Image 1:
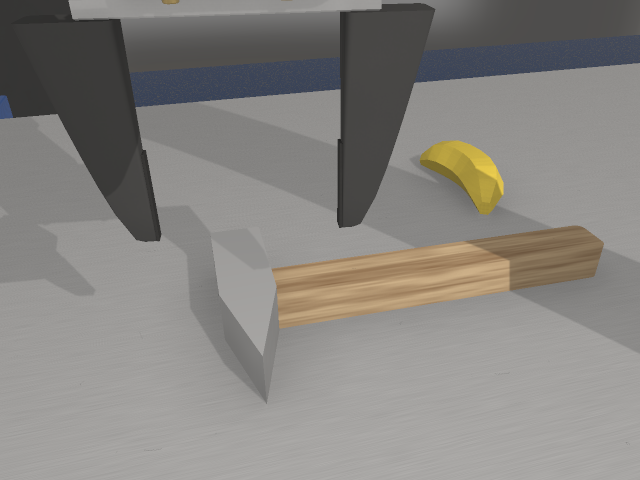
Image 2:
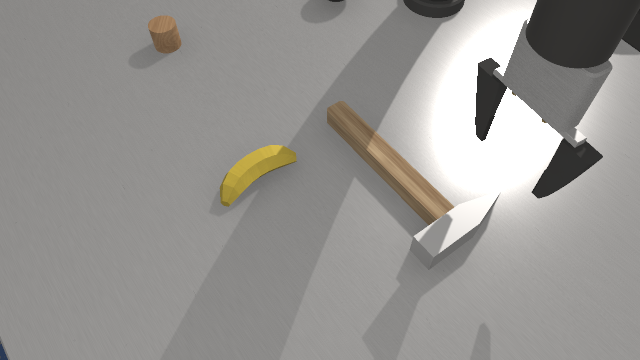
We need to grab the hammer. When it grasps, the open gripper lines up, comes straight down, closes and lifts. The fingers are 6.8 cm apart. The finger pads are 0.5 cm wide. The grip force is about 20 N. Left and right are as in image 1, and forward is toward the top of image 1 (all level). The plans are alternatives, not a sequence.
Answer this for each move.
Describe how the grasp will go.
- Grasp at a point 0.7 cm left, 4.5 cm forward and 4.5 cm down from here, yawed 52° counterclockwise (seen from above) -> The fingers miss it, and close on air.
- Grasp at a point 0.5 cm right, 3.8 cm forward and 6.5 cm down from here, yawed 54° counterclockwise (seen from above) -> A finger hits the hammer on the way in.
